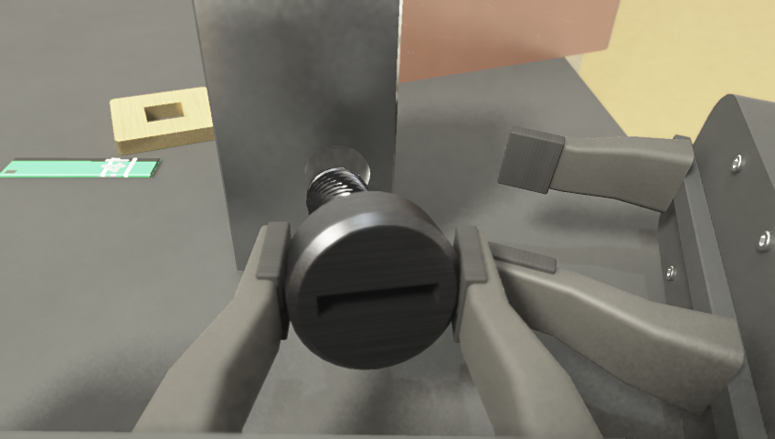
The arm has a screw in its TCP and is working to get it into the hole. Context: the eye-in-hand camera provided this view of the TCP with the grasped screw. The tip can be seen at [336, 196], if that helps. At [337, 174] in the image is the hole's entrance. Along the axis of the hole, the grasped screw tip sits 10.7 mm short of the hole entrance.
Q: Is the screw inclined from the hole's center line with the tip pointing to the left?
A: Yes

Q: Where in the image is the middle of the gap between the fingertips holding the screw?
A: [372, 256]

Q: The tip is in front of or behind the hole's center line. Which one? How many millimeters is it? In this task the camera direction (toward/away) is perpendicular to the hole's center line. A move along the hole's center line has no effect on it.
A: Behind, 1.7 mm

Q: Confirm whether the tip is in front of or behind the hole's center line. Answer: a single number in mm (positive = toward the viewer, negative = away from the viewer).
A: -1.7

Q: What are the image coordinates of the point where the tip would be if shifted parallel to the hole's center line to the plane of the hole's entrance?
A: [337, 178]

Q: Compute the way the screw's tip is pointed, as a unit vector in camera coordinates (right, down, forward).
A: [-0.21, -0.37, 0.90]

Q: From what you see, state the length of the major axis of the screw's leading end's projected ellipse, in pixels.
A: 58 px

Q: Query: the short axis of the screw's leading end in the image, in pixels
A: 54 px

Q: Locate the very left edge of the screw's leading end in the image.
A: [308, 196]

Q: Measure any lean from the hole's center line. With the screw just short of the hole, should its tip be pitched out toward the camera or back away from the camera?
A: Out toward the camera

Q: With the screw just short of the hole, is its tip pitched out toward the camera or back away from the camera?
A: Back away from the camera

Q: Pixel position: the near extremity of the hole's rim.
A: [338, 145]

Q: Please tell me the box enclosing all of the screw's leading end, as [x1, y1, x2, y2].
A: [308, 168, 365, 223]

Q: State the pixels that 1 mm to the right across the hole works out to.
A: 3.1
